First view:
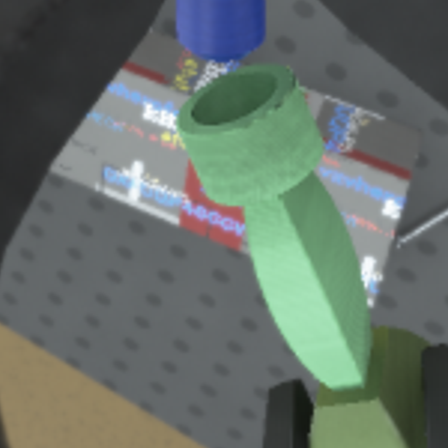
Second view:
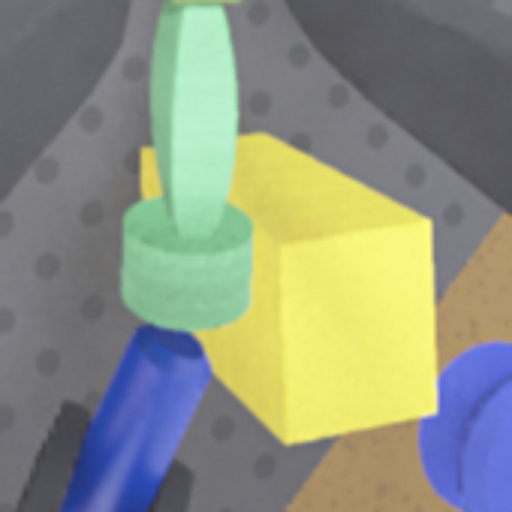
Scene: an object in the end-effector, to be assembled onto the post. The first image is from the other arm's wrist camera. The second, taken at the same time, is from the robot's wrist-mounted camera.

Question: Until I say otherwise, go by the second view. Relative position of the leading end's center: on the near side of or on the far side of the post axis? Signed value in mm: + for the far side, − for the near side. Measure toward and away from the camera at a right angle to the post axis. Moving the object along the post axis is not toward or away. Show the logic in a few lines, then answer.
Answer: The second view: leading end at [186, 296], post at [178, 339]
The first view: leading end at [234, 98], post at [221, 49]
Let g be the gap along the axis, d the offset away from the second view's camera, and s the offset to the right in the second view
s ≈ -1.2 mm
In the second view it looks 4.2 mm out along the axis: 0.89 g + 0.46 d = 4.2
In the first view it looks 5.1 mm out along the axis: 0.9 g - 0.44 d + 0.08 s = 5.1
Solving: g = 5.3 mm, d = -1.0 mm
So: -1.0
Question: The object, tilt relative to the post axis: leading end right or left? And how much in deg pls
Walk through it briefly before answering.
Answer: Leading end at [186, 296]
30 mm back along its center line: [194, 25]
If it were straight, that would be at [302, 49]
The difference has a component of 107.2 px left
At about 9.77 px/mm, that's 107.2 / 9.77 = 11.0 mm
Its rear end leans asin(11.0 / 30) = 22° that way, so its leading end points right
So: 22 deg right
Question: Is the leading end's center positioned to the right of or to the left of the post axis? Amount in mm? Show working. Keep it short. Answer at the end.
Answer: Leading end at [186, 296], post at [178, 339]
Gap along the axis ≈ 5.2 mm
Pushed straight on, it lands at [166, 338]
Its miss has a component of 11.1 px left
Scale that way ≈ 9.59 px/mm
Offset = 11.1 / 9.59 = 1.2 mm
So: 1.2 mm left
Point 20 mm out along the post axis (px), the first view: [223, 217]
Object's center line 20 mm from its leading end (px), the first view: [304, 257]
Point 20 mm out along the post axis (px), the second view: [254, 178]
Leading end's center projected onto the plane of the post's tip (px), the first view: [233, 52]
